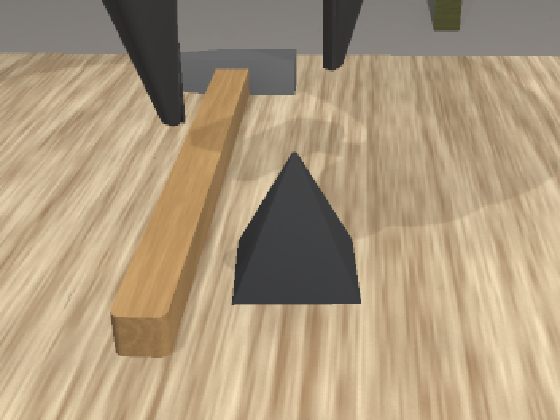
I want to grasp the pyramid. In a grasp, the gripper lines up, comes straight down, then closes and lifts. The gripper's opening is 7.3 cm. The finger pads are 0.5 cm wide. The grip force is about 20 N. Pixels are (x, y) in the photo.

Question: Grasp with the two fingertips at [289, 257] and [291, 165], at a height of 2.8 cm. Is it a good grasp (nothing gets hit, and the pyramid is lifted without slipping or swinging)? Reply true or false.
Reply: true
